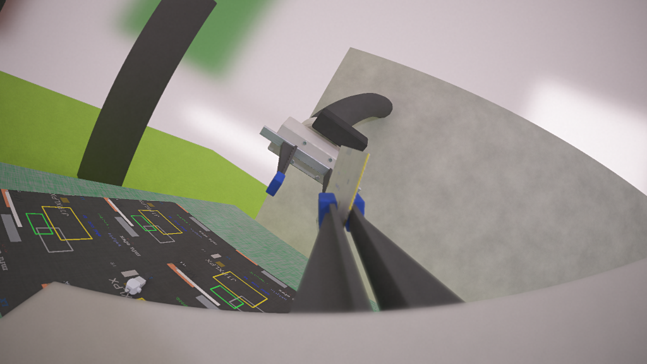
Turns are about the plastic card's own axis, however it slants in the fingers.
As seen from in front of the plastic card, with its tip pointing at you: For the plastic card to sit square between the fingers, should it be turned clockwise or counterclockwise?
clockwise

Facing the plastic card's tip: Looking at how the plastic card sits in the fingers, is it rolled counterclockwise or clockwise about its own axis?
counterclockwise

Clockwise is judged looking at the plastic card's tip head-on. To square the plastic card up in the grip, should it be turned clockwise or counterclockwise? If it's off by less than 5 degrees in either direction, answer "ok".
clockwise
